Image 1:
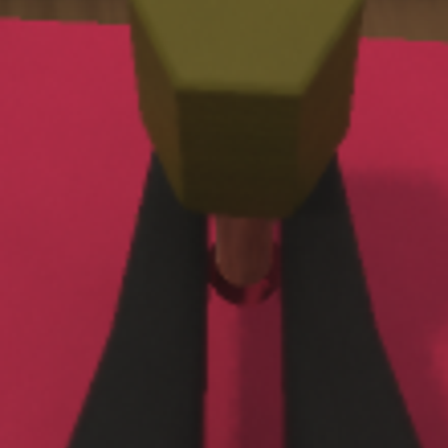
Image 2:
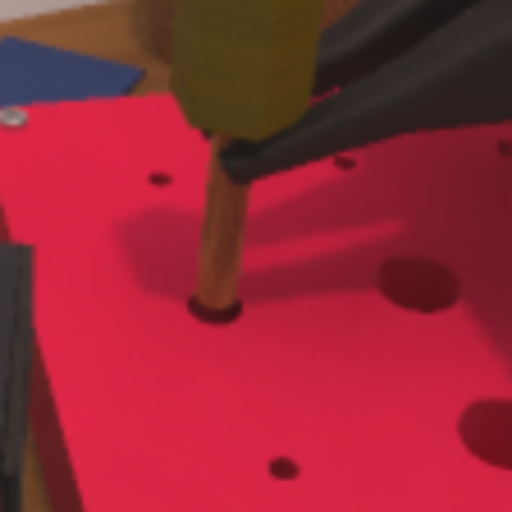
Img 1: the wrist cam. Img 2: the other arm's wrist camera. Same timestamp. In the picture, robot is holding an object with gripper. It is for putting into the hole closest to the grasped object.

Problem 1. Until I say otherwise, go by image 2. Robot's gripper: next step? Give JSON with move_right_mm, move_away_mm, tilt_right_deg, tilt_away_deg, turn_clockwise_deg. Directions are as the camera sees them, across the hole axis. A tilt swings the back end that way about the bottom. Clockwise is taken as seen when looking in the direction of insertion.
{"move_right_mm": 0.1, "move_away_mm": 0.1, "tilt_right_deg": 0, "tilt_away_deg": 0, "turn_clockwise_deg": 0}

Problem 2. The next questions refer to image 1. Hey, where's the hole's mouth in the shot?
[245, 265]

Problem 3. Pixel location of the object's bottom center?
[244, 256]

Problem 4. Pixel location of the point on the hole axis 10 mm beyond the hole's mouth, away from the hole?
[245, 230]

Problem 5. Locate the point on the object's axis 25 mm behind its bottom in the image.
[244, 160]

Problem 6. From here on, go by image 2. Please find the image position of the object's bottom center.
[215, 294]

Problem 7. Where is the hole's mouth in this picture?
[214, 306]

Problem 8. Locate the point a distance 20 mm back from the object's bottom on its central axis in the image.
[229, 181]

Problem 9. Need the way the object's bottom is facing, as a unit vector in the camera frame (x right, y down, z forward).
[-0.04, 0.78, 0.62]

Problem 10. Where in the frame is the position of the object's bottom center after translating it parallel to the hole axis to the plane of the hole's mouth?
[214, 307]

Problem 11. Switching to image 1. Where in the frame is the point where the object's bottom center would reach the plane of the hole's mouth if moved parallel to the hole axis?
[244, 264]

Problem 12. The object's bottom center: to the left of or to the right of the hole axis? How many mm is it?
Left, 0.1 mm
